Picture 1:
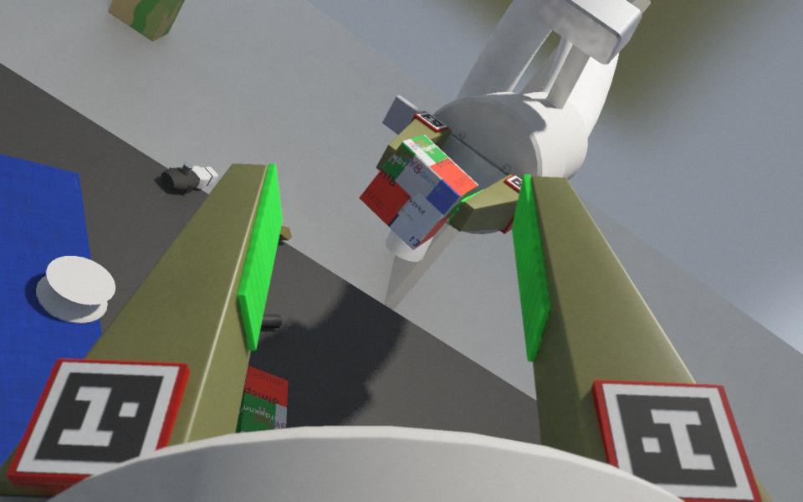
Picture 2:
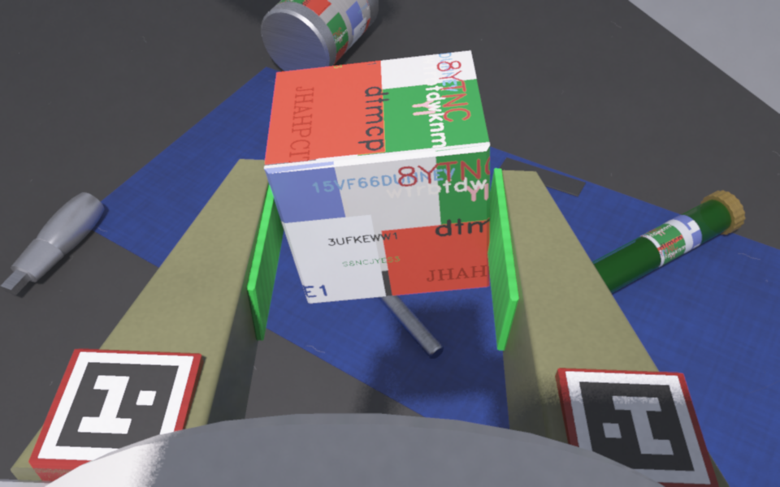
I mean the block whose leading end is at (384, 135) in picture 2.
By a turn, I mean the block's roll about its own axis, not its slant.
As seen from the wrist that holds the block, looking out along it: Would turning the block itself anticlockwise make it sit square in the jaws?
no
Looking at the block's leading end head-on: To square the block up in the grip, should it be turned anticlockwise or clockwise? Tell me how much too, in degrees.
8° anticlockwise
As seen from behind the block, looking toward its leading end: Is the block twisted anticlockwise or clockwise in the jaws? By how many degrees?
8° anticlockwise
